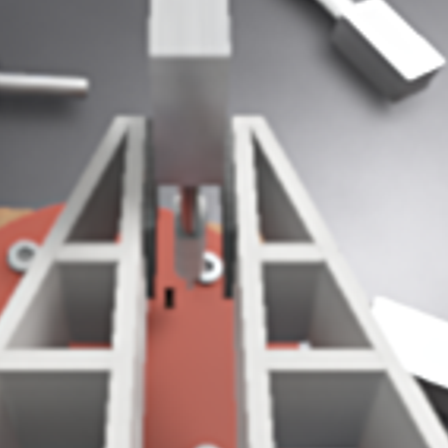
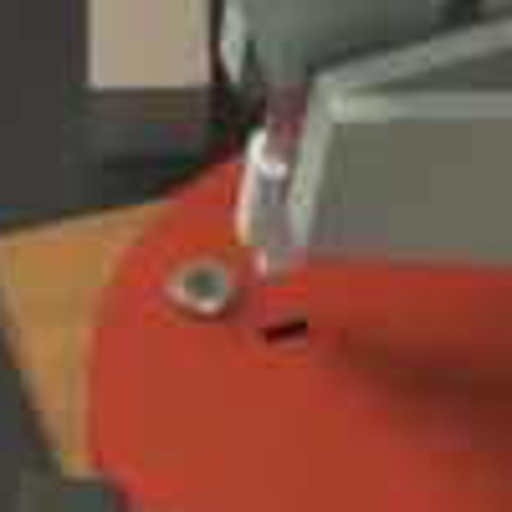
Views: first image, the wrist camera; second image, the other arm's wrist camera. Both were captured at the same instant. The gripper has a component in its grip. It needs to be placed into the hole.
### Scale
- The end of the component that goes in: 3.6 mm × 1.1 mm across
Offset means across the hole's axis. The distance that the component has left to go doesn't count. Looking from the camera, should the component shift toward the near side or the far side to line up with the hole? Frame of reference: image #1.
Near side
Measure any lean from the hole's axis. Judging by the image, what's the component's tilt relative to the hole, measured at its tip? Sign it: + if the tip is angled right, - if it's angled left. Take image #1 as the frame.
6.8°
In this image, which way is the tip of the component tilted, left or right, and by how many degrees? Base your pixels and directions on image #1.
Right, 6.8 degrees
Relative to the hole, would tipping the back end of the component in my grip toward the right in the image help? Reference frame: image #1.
Yes
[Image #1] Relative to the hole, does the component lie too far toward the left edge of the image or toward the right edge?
It lies too far toward the right edge.
